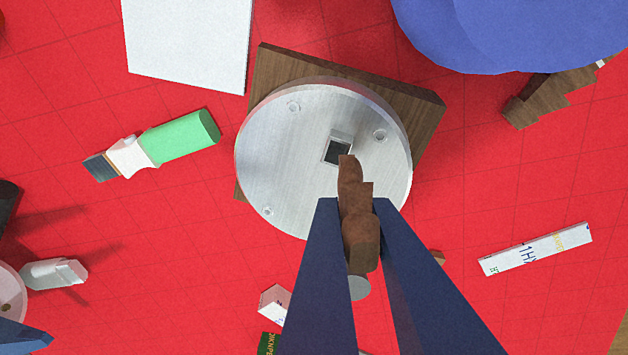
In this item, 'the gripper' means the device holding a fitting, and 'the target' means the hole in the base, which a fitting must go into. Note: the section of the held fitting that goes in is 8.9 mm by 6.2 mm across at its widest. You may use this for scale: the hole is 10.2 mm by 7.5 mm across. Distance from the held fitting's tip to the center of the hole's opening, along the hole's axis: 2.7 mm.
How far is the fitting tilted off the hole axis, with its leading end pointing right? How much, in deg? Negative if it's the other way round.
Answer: -11
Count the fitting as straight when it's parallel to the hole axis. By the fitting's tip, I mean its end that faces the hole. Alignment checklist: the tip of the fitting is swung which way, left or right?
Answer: left
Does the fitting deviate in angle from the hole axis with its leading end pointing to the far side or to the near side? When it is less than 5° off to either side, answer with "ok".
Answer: ok
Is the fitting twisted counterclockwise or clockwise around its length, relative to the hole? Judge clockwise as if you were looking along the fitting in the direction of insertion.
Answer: counterclockwise
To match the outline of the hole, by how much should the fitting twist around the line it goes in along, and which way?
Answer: Clockwise, 16°.
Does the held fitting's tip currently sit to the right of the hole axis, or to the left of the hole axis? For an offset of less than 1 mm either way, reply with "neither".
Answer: right
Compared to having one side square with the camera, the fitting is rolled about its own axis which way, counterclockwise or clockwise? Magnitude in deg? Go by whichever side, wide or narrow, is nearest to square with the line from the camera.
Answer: clockwise, 12°
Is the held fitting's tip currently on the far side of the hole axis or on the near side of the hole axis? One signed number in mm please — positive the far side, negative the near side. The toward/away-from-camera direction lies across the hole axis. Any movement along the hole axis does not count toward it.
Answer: 2
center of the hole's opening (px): (335, 153)
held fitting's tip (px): (346, 163)
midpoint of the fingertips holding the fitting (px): (352, 201)
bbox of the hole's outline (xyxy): [323, 139, 348, 166]
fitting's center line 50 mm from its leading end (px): (363, 255)
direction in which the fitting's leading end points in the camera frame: [0.00, -0.55, 0.83]
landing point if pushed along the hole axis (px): (346, 160)
